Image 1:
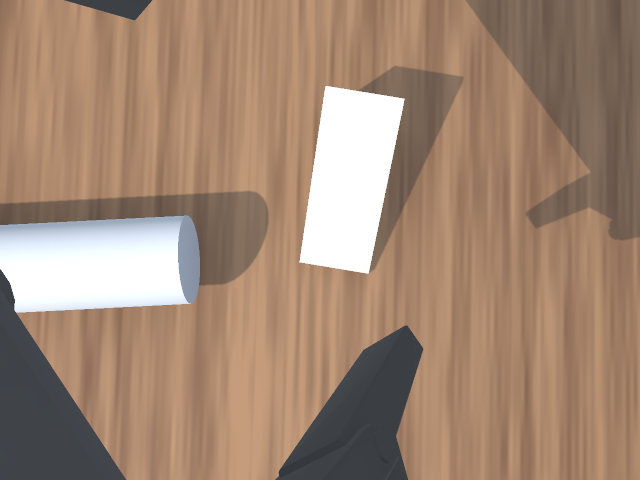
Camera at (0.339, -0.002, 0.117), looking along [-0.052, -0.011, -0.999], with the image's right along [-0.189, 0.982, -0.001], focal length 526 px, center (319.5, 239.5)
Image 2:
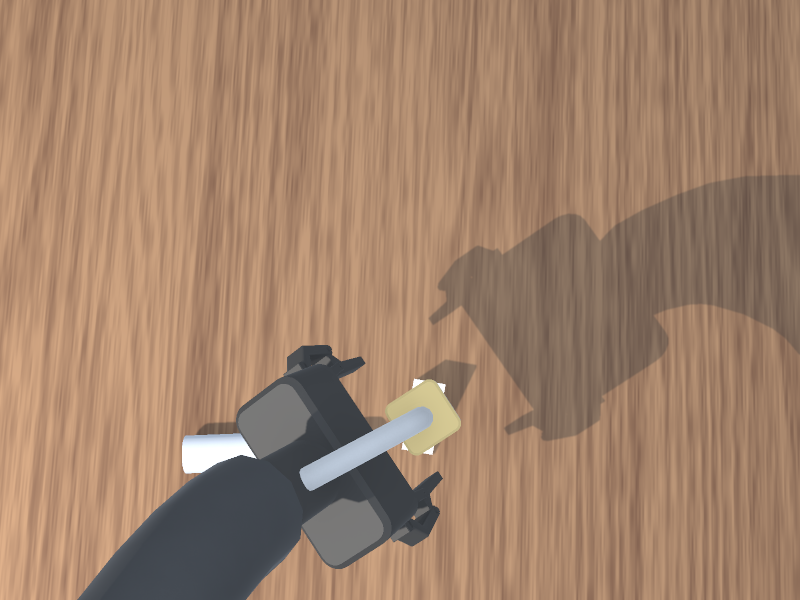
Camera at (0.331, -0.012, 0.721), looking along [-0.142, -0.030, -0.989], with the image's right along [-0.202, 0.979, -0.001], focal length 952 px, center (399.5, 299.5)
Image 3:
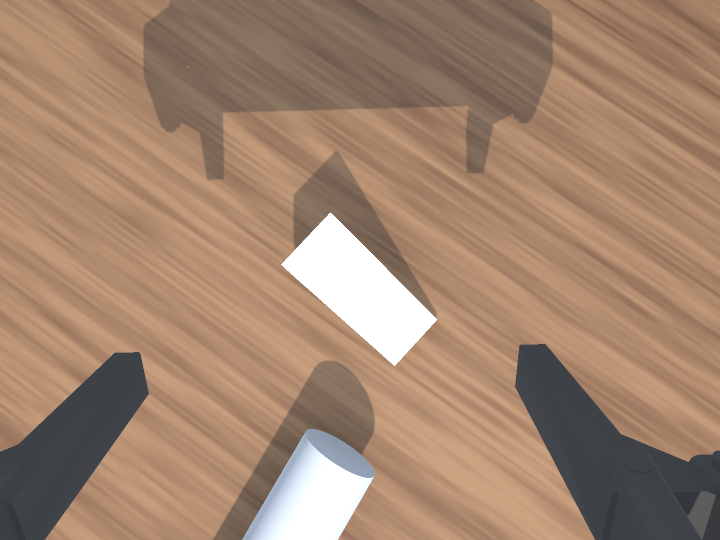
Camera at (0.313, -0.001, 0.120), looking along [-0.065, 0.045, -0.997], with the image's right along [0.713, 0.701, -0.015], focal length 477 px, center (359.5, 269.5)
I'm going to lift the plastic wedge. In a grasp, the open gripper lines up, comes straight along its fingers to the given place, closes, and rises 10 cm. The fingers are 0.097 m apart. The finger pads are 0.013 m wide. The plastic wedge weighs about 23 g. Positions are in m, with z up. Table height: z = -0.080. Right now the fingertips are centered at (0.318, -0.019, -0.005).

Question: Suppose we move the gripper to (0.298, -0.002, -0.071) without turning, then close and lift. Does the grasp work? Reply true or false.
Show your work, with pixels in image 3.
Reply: Open fingertips: (217, 283) and (459, 278)
Their height above the table: 0.009 m
Way in: clear.
The fingers overlap it by 0.016 m from their tips.
Width at the pads: 0.043 m
Once gripped, the pads press on it about 5° from head-on.
Weight: about 23 g
Center of mass: (350, 280)
The pads can hold that.
Answer: true

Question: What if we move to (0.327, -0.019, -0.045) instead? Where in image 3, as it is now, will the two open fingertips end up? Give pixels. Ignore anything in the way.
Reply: (216, 377) and (500, 371)

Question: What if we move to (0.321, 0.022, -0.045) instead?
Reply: (290, 277) and (570, 271)

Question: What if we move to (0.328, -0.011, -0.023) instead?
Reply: (216, 369) and (544, 363)
